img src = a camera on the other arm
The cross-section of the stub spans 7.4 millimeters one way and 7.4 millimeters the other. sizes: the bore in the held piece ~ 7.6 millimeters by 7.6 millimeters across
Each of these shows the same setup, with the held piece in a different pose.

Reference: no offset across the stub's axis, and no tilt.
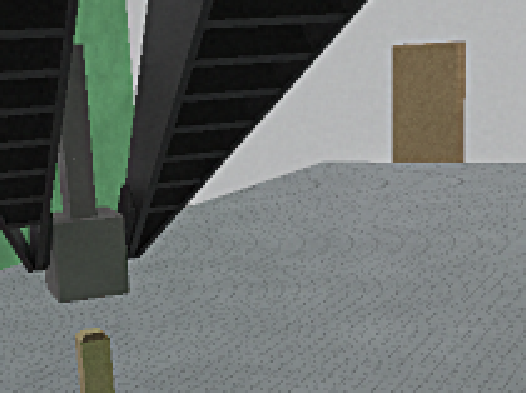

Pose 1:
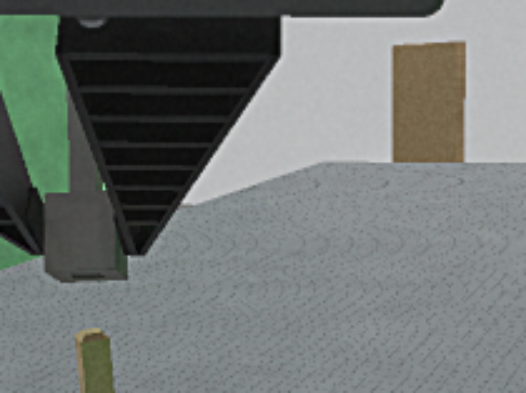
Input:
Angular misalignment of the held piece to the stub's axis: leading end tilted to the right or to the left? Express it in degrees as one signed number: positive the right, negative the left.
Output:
-5
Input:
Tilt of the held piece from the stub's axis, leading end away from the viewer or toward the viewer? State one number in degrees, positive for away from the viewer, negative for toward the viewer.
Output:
-22
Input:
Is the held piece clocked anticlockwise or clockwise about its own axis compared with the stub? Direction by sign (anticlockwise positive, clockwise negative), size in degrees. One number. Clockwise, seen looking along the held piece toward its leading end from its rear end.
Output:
-23
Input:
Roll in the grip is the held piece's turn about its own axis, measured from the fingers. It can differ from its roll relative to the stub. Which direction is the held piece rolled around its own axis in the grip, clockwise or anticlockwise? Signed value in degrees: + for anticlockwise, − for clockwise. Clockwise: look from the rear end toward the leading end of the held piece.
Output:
-2
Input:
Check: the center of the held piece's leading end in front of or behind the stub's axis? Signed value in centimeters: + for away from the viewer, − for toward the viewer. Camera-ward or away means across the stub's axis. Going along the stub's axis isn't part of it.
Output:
-0.2
